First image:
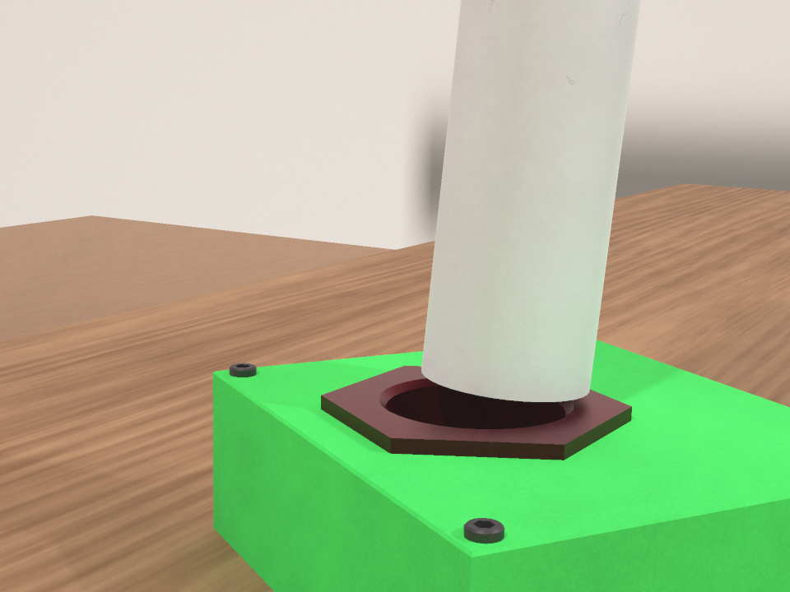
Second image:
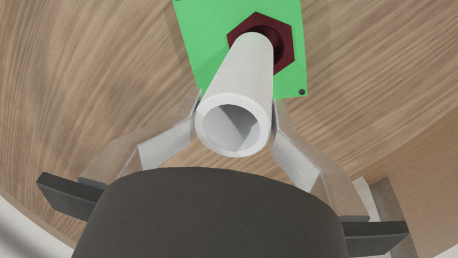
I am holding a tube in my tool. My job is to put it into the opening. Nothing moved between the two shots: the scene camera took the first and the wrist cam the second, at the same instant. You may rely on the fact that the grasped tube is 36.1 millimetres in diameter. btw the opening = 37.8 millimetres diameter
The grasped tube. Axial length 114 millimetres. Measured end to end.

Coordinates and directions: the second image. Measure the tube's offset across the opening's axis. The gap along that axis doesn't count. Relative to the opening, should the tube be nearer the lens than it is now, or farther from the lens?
Nearer
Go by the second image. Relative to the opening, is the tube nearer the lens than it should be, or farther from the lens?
Farther
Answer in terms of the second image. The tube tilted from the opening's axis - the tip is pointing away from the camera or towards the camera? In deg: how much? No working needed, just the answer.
away, 1°
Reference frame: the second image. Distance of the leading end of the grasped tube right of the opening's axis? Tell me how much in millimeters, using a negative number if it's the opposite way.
-7.9
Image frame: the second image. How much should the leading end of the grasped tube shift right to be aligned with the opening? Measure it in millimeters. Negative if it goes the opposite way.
7.9
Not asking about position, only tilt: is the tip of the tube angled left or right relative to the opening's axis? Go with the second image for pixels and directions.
right
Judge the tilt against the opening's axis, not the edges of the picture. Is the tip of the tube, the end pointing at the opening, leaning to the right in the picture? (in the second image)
Yes
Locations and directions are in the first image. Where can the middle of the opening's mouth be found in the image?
(475, 400)
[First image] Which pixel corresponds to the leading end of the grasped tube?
(505, 379)
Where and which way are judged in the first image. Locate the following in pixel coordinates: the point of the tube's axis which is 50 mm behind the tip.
(532, 145)
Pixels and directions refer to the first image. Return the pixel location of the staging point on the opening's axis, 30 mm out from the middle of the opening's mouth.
(480, 260)
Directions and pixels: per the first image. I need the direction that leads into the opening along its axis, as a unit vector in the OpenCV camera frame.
[-0.02, 0.98, 0.19]
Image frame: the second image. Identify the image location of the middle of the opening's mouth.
(261, 47)
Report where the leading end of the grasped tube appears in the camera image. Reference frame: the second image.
(252, 52)
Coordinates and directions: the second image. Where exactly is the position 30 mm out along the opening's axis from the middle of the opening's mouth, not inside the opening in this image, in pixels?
(262, 59)
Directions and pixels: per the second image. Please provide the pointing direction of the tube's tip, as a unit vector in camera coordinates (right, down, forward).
[0.17, -0.59, 0.79]
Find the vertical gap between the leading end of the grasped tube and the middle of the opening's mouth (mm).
3.4 mm
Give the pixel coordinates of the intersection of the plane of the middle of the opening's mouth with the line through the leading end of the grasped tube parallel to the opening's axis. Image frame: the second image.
(252, 50)
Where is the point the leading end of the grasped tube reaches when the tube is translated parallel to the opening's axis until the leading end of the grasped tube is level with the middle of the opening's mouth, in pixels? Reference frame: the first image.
(504, 394)
